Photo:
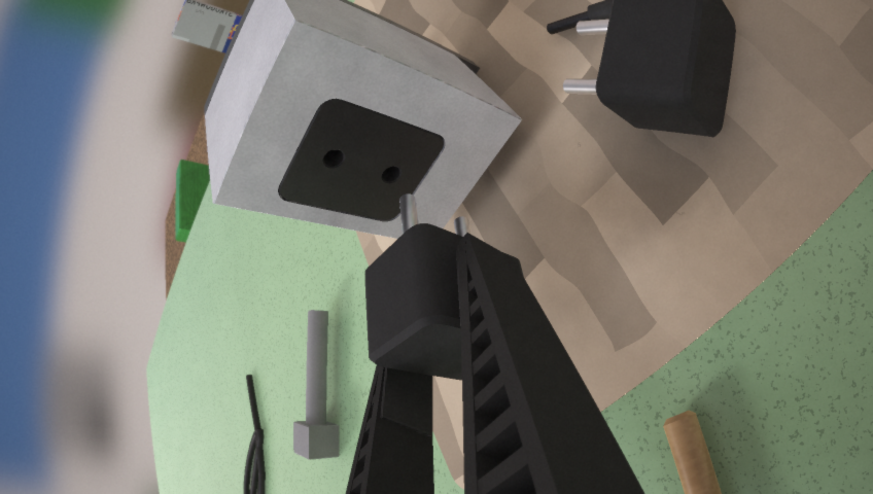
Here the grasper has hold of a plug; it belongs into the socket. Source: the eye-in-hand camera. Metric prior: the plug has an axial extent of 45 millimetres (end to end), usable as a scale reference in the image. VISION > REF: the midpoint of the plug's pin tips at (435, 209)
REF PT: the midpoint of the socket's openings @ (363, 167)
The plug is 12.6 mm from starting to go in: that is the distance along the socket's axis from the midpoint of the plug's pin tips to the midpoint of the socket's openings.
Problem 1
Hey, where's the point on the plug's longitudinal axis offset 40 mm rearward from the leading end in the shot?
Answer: (454, 339)
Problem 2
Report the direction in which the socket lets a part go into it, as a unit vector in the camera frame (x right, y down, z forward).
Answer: [-0.40, -0.68, 0.61]
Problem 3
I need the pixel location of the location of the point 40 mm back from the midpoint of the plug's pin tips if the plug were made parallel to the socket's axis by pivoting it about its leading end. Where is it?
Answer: (503, 318)
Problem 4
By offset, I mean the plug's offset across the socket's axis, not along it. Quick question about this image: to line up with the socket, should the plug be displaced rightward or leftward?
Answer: It should be displaced leftward.
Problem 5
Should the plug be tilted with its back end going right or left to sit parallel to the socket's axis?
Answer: right
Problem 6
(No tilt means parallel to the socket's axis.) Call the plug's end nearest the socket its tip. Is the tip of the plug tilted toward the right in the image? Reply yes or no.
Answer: yes
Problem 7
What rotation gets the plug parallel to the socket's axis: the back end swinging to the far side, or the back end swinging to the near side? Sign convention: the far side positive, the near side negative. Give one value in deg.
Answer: 0
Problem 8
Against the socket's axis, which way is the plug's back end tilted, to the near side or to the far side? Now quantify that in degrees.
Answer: 0°
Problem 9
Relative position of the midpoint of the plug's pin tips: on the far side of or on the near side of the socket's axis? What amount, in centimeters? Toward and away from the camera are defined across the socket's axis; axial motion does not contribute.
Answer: far side, 1.58 cm
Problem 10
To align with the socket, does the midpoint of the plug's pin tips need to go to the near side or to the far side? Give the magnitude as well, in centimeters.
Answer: near side, 1.58 cm
